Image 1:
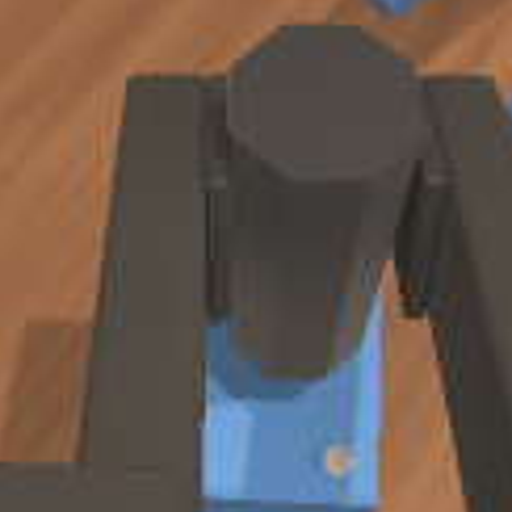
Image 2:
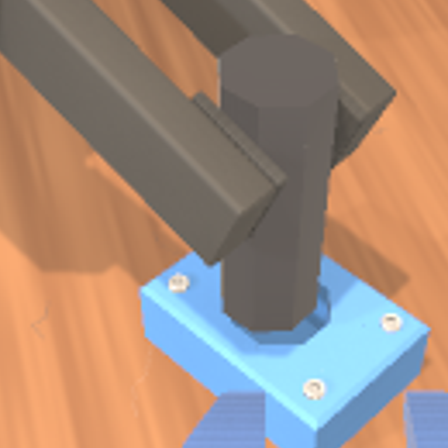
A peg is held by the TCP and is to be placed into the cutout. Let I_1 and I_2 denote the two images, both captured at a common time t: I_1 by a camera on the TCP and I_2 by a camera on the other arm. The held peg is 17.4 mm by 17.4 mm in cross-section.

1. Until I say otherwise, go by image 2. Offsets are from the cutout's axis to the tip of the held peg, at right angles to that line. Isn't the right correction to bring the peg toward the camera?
No
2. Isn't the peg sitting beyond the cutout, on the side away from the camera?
No
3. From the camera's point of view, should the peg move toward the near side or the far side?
Toward the far side.
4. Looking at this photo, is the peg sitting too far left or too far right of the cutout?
It's sitting too far left.
